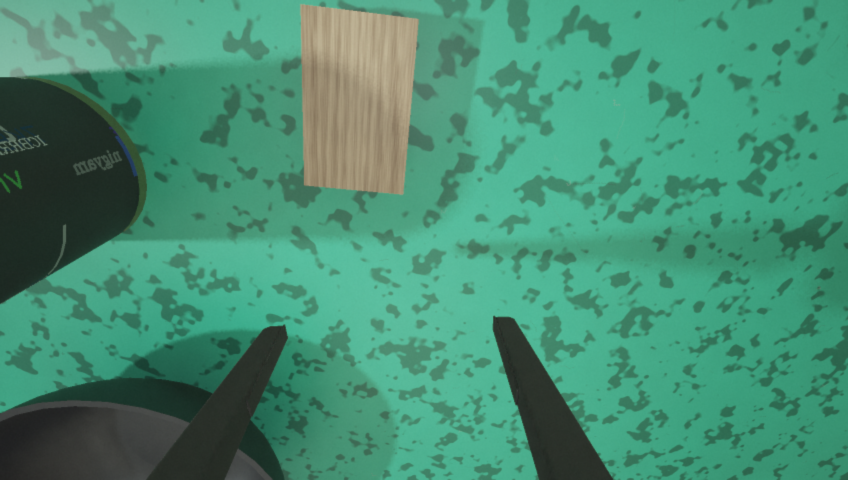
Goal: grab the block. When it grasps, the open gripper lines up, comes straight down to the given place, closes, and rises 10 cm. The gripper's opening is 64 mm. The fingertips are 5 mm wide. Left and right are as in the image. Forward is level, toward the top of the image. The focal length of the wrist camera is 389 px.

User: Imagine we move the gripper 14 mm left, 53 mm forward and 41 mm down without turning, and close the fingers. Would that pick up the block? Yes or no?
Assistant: Yes

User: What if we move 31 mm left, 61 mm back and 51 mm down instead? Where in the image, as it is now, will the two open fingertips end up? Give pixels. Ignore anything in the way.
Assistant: (272, 367) and (401, 361)

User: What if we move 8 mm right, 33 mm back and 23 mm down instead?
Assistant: (336, 362) and (495, 355)

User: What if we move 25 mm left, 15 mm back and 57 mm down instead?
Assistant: (272, 280) and (412, 274)

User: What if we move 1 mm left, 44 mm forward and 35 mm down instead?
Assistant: (294, 162) and (480, 155)

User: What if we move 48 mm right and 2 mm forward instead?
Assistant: (442, 324) and (646, 316)

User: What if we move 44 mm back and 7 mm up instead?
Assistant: (299, 449) and (487, 440)

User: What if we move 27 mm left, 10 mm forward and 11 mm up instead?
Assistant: (168, 329) and (403, 319)

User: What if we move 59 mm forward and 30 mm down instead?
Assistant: (287, 118) and (488, 112)
